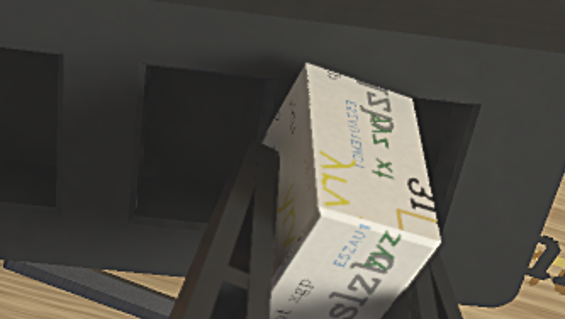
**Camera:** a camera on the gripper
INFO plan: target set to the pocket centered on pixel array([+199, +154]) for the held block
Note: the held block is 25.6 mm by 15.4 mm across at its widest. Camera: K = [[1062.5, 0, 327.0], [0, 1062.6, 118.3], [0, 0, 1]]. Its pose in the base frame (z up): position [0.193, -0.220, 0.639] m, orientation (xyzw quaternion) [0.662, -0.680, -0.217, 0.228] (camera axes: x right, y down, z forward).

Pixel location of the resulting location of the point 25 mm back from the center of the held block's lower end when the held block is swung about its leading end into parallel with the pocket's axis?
[320, 277]
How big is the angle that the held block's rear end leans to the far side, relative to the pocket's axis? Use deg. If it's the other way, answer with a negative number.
4
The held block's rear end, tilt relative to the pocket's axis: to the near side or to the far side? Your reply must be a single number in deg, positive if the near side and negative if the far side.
-4
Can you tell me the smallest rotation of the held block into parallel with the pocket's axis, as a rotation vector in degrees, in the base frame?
[-3, 4, 0]
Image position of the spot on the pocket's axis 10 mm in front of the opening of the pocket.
[193, 202]
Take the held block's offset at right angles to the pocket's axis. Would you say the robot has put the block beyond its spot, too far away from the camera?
No
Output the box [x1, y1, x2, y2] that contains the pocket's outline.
[134, 68, 270, 231]
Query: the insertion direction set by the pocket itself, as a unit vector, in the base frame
[0.00, 0.00, -1.00]
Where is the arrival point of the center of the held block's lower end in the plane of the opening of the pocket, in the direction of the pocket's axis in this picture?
[317, 141]
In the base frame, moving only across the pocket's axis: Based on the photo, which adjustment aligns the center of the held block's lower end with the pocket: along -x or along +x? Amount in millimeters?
-x, 2 mm
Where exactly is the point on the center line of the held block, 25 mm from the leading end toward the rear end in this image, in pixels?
[330, 287]
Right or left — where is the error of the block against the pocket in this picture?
Right
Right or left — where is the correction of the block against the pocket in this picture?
Left
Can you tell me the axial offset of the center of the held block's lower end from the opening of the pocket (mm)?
1 mm
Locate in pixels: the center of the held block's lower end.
[317, 146]
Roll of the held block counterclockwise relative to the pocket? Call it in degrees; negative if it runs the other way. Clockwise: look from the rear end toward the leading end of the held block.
-16
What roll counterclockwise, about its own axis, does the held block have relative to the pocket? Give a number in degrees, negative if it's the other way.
-16
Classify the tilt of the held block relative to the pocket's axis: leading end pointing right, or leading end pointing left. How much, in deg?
left, 3°
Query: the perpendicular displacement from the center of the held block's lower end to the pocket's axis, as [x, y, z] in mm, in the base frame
[-1.8, 16.4, 0.0]
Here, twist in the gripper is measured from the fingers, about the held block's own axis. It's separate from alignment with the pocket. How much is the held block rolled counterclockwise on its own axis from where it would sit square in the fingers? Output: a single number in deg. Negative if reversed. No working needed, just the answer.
3
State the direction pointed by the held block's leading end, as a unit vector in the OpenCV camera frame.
[-0.07, -0.65, 0.76]
